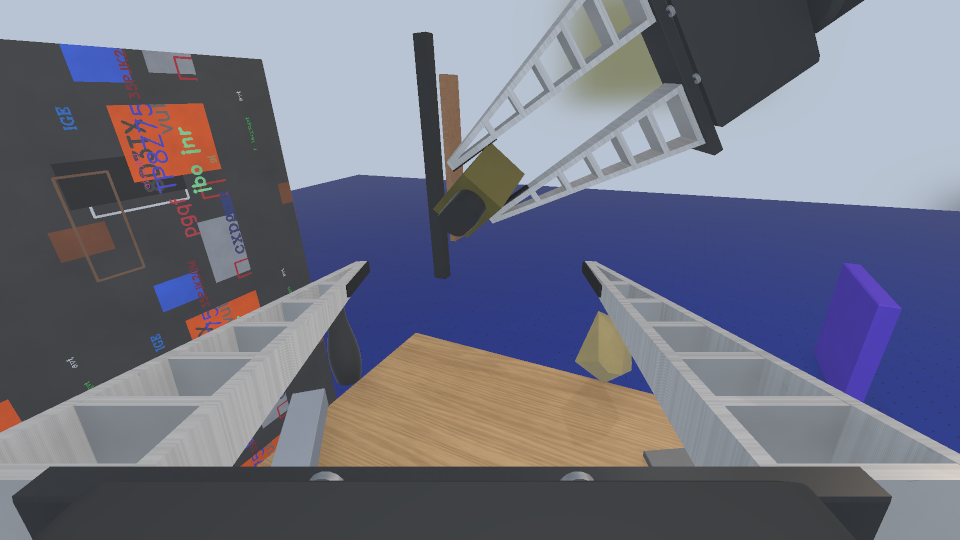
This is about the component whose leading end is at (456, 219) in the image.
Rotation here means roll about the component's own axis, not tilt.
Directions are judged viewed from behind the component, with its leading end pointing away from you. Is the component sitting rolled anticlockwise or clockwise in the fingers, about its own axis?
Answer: Clockwise

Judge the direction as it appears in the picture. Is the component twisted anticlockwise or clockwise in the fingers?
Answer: Anticlockwise

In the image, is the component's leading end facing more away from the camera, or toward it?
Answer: Toward
